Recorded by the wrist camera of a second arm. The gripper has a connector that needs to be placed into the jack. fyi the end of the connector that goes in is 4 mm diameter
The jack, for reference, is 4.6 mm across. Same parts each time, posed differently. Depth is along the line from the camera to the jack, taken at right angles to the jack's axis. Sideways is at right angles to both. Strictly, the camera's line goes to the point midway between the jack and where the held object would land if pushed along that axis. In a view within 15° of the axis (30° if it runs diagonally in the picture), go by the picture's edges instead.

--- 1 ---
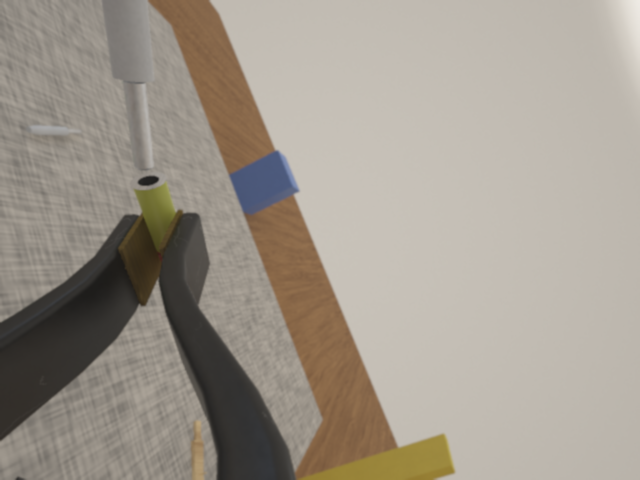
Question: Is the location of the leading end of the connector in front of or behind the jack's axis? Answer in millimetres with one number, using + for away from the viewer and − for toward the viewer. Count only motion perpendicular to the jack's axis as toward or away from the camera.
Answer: +0.1

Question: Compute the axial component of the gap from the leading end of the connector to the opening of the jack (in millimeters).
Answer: 3.1

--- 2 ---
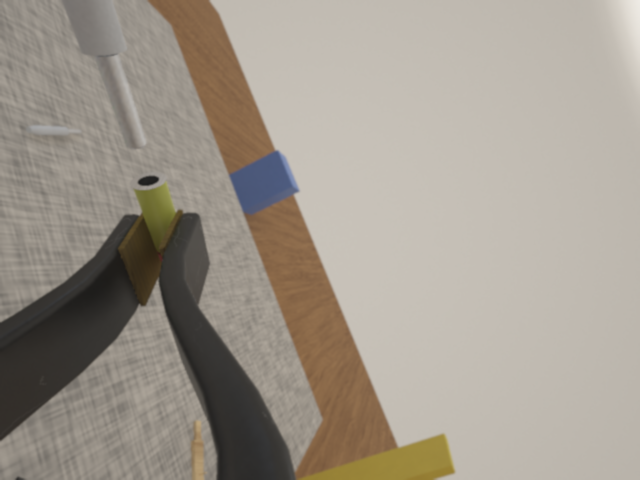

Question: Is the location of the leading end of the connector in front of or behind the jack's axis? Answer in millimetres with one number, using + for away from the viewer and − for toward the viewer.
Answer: +0.1

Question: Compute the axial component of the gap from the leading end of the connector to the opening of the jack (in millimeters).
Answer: 8.2

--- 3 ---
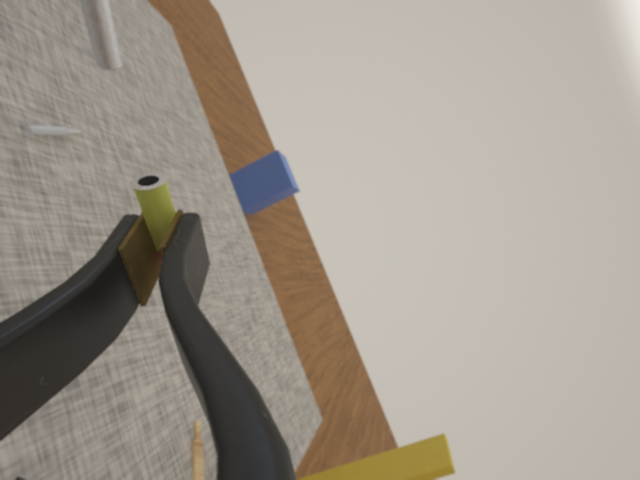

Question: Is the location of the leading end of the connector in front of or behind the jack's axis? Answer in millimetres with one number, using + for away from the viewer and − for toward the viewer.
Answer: -1.5

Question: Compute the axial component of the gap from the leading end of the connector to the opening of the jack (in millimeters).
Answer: 23.8

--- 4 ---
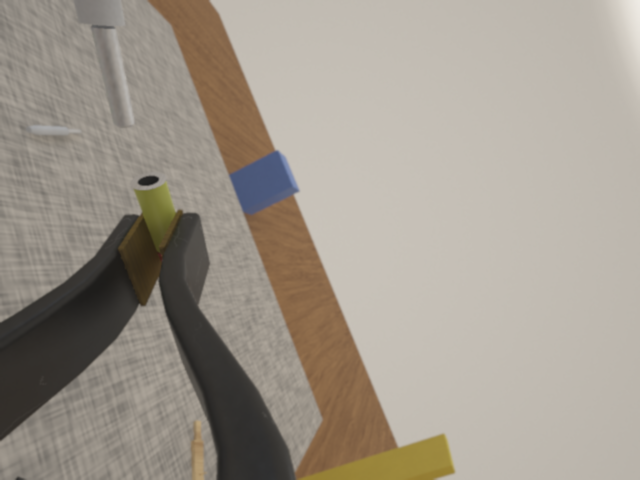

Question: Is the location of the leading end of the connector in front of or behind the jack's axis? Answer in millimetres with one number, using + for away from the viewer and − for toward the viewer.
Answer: +2.8

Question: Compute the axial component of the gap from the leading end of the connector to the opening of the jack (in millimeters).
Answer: 11.8

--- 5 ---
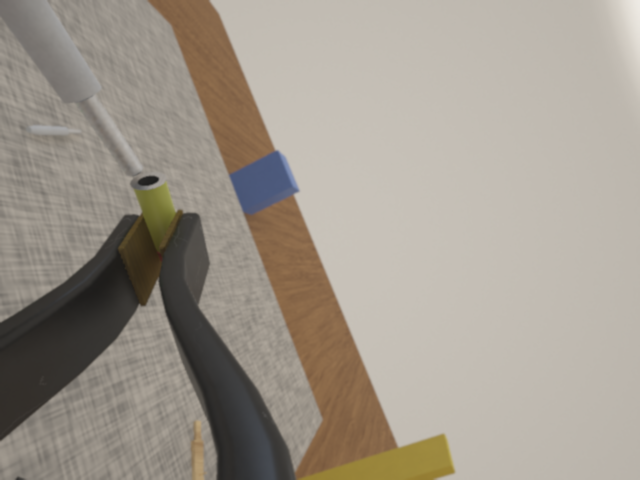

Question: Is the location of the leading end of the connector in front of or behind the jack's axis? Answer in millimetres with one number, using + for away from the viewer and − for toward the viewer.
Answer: +2.6

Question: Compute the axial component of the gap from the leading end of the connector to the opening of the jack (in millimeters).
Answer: 1.2

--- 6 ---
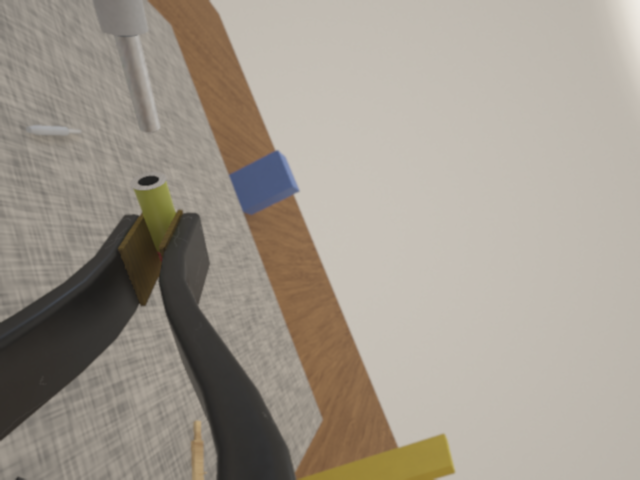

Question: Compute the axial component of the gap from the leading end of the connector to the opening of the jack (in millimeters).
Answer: 11.6

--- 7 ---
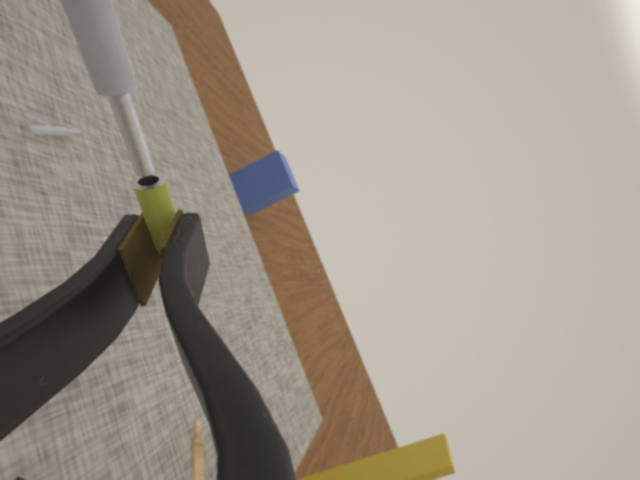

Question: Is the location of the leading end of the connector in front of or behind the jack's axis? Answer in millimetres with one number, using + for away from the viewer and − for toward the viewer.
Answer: 0.0

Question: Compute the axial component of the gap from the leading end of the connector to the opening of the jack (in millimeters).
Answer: 1.7

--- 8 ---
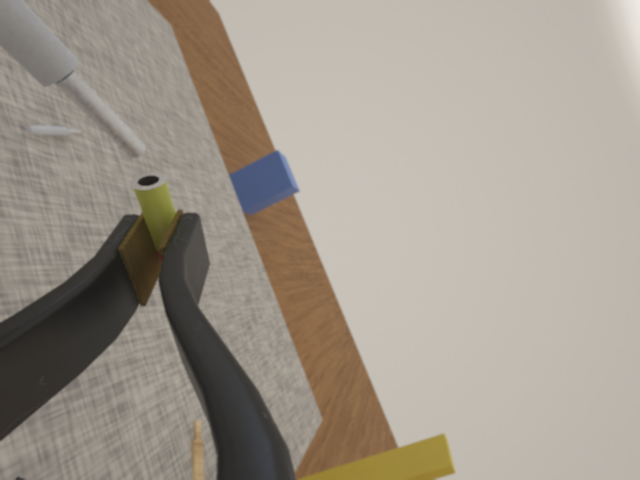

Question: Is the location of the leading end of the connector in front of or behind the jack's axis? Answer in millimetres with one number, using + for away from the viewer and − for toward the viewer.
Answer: -1.4

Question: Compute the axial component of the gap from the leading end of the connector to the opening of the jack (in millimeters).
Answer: 7.3
